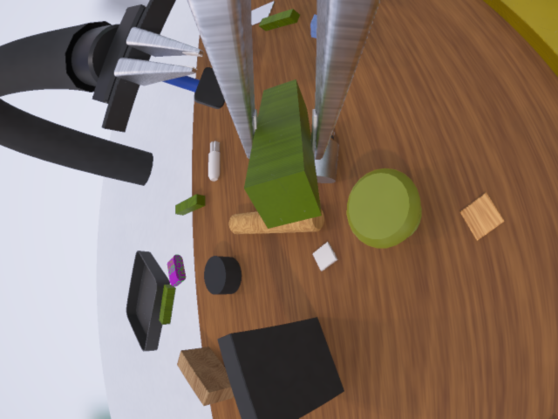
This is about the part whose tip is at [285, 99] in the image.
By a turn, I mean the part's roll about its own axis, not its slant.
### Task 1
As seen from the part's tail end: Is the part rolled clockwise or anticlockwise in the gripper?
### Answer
Anticlockwise

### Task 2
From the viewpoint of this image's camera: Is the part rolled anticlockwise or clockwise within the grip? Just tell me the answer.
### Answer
Anticlockwise

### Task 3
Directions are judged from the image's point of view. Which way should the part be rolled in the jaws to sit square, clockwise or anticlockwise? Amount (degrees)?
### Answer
20.0 deg clockwise

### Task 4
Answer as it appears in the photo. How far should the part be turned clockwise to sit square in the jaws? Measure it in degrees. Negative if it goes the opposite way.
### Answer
+20.0
